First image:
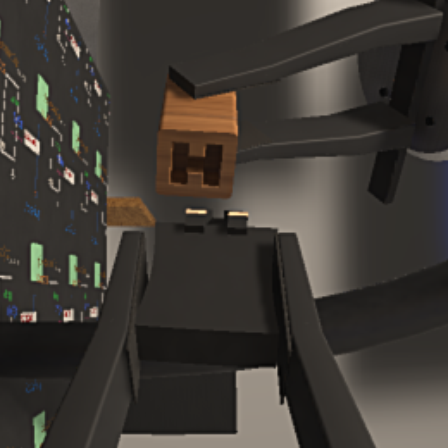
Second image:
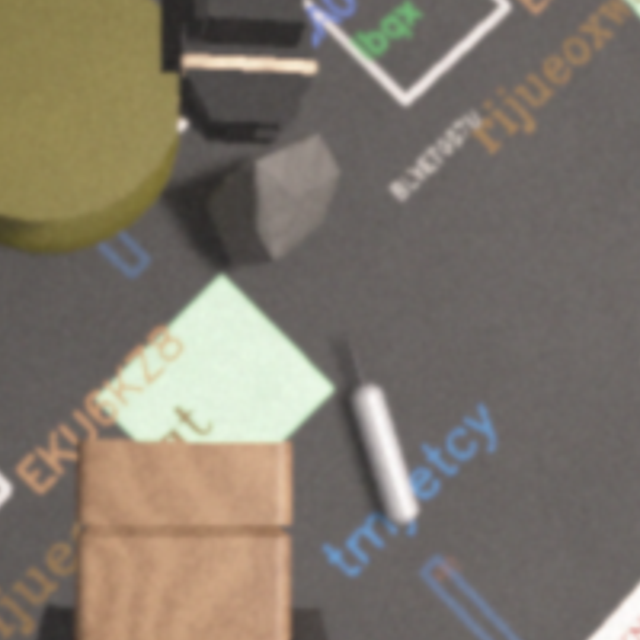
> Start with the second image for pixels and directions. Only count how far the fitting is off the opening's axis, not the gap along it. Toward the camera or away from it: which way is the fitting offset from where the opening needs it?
Toward
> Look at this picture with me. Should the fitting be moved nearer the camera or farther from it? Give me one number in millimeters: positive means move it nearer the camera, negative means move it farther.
-6 mm
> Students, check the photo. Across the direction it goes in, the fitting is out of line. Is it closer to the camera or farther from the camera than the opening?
Closer
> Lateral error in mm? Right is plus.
6 mm
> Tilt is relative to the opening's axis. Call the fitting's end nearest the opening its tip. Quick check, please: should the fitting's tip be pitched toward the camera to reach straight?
No
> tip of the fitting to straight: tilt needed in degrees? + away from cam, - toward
+4°
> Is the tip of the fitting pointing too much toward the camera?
Yes
